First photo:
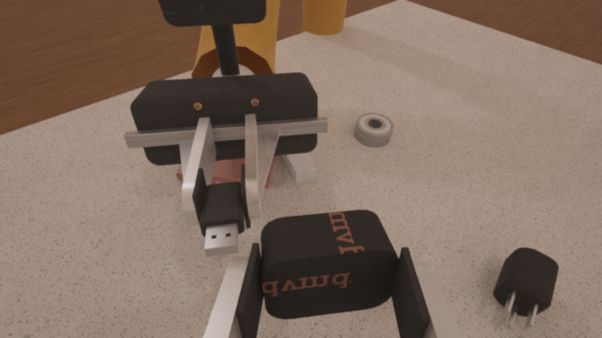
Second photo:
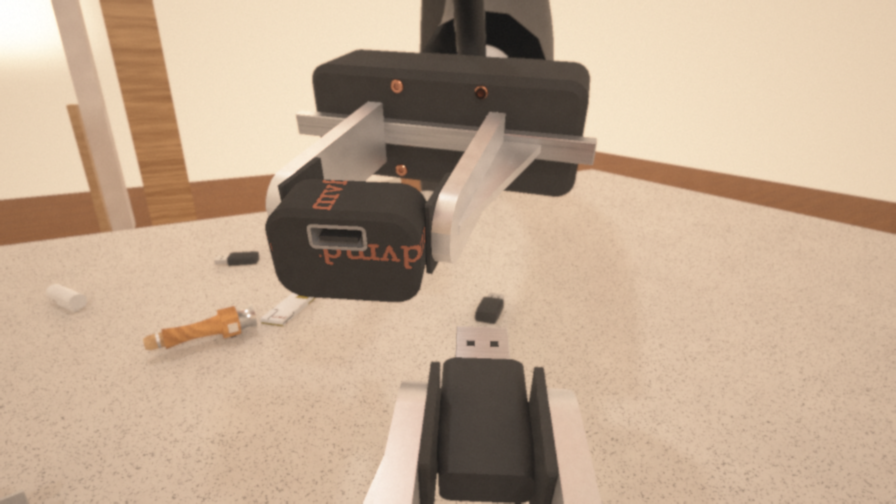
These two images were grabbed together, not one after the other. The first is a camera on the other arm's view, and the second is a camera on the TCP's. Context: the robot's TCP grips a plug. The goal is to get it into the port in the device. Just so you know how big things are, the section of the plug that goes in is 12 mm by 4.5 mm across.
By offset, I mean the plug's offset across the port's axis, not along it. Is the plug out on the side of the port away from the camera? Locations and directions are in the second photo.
Yes
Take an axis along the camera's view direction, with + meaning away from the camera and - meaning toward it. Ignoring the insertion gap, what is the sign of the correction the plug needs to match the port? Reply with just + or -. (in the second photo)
-
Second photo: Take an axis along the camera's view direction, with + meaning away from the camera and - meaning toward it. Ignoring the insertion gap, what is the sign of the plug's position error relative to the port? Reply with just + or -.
+
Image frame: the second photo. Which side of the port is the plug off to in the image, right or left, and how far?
Right, 39 mm
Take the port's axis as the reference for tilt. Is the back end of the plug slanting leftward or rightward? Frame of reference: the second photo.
It slants rightward.
